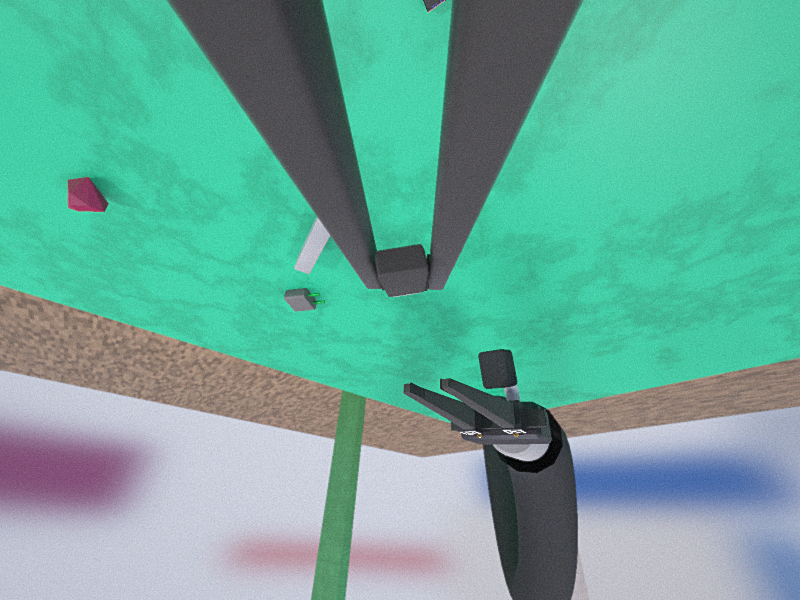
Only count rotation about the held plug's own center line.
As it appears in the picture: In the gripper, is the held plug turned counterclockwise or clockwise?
counterclockwise

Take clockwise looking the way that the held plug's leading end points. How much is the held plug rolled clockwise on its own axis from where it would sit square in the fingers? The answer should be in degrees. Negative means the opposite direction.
-9.8

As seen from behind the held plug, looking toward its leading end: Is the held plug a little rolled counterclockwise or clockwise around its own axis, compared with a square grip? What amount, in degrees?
counterclockwise, 9.8°

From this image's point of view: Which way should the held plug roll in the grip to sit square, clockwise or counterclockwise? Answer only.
clockwise
